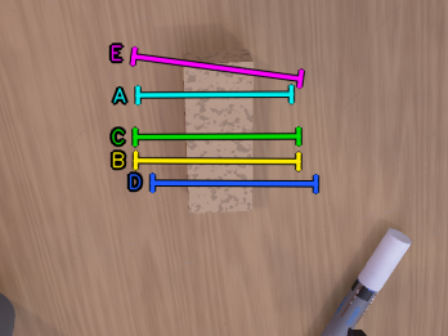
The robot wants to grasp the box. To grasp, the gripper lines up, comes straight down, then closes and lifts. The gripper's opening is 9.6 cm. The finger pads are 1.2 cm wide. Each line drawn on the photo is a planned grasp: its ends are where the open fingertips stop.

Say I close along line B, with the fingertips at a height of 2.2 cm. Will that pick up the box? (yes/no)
yes
